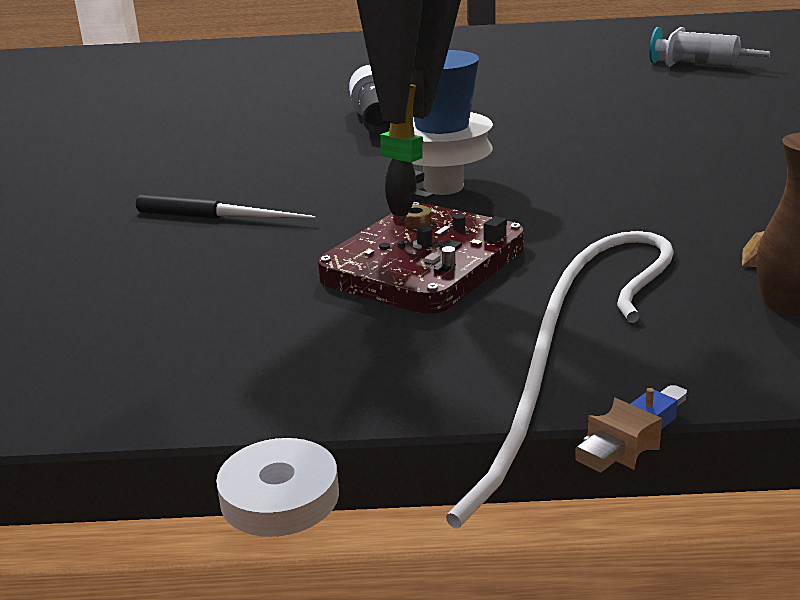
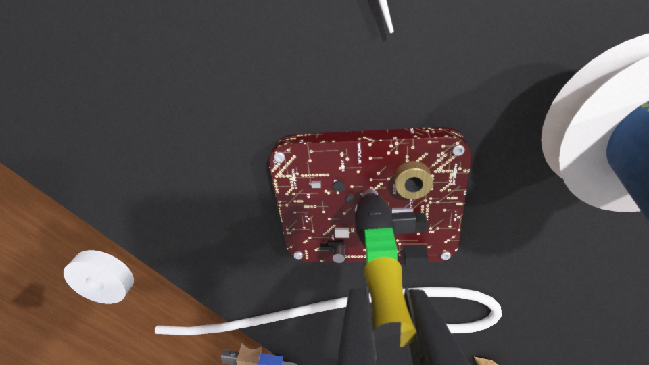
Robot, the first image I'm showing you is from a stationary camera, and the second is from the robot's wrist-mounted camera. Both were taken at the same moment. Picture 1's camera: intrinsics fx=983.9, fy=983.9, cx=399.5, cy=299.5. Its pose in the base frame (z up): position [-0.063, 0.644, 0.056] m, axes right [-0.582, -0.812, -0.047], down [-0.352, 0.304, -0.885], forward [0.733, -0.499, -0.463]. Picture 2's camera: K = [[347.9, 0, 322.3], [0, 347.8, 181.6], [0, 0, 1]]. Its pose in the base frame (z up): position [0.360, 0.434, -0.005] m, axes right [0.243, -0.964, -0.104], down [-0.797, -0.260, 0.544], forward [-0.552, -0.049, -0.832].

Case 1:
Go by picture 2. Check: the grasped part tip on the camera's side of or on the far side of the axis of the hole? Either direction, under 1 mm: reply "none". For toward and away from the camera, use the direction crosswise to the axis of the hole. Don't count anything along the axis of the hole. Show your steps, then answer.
Picture 2: leading end at (369, 192), hole at (413, 184)
Picture 1: leading end at (399, 224), hole at (415, 210)
Let g be the gap along the axis, d the offset away from picture 2's camera, and s the offset to the right in picture 2
s ≈ -17.9 mm
In picture 2 it looks -0.2 mm out along the axis: 0.56 g + 0.82 d + 0.09 s = -0.2
In picture 1 it looks -5.9 mm out along the axis: 0.92 g - 0.19 d + 0.33 s = -5.9
Solving: g = 0.3 mm, d = 1.5 mm
Final answer: far side
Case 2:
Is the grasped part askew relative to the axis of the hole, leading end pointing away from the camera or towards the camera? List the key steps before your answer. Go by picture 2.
If it were straight, the grasped part would be seen about 35° from end-on
It's seen about 36° from end-on
Its back end leans 36 - 35 = 1° away from the camera, so its leading end points towards the camera
Final answer: towards
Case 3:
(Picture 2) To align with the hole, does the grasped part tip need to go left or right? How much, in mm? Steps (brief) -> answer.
Leading end at (369, 192), hole at (413, 184)
Gap along the axis ≈ 0.4 mm
Pushed straight in, it lands at (369, 192)
Its miss has a component of 44.9 px left
Scale that way ≈ 2.5 px/mm
Offset = 44.9 / 2.5 = 18.0 mm
Final answer: right, 18.0 mm
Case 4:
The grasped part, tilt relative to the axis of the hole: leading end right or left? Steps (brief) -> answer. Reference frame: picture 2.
Leading end at (369, 192)
50 mm back along its center line: (386, 292)
If it were straight, that would be at (370, 290)
The difference has a component of 15.2 px right
At about 3.45 px/mm, that's 15.2 / 3.45 = 4.4 mm
Its back end leans asin(4.4 / 50) = 5° that way, so its leading end points left
Final answer: left
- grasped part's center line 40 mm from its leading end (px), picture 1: (401, 139)
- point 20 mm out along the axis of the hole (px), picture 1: (413, 170)
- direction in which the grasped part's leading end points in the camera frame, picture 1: [-0.02, 0.91, 0.41]
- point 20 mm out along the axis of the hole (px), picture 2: (420, 216)
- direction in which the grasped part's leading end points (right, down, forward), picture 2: [0.01, -0.56, 0.83]
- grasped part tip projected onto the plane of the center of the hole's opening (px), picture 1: (399, 224)
